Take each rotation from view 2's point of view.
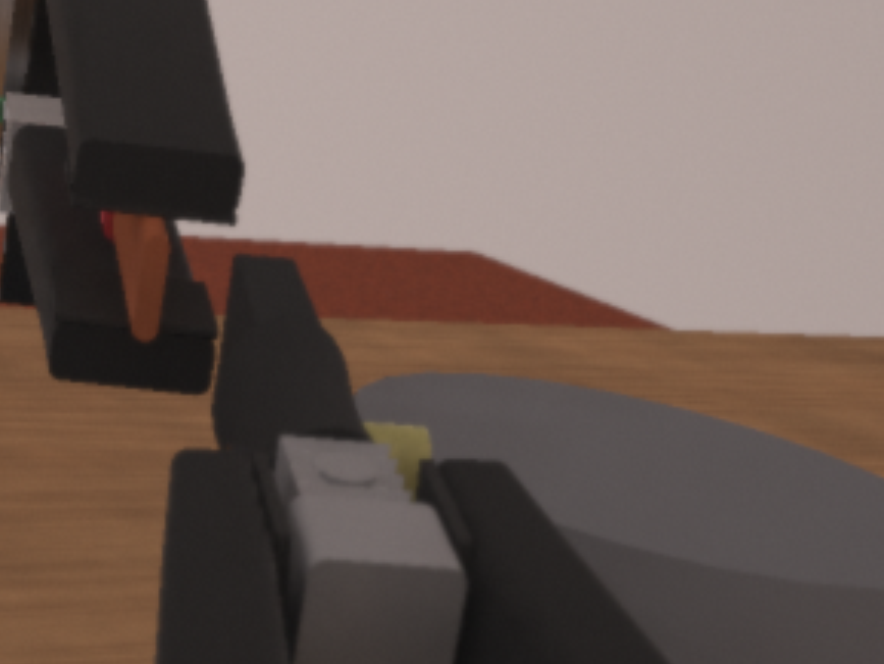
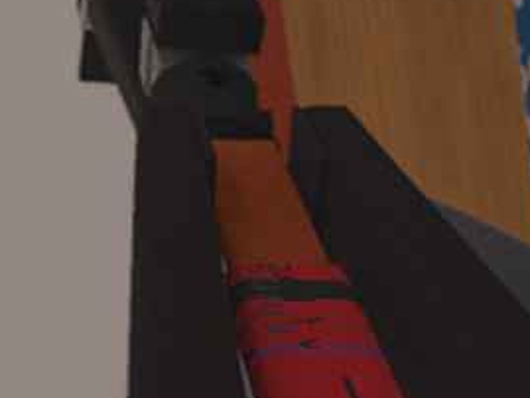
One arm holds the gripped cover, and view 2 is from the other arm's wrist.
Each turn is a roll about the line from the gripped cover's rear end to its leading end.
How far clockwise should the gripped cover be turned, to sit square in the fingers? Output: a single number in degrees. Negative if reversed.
3.1
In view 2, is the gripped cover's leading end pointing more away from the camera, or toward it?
toward
